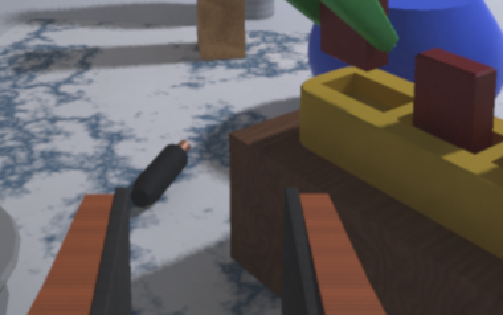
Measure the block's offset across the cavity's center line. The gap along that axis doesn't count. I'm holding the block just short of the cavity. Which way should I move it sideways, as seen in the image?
Right.
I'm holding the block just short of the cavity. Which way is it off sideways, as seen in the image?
Left.
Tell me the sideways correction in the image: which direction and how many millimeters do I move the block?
Right, 4.7 mm
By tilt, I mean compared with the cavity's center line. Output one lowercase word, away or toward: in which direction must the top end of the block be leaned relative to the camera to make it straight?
away
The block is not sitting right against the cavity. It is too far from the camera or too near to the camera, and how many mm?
Too near to the camera, by 2.9 mm.
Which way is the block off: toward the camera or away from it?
Toward the camera, 2.9 mm.
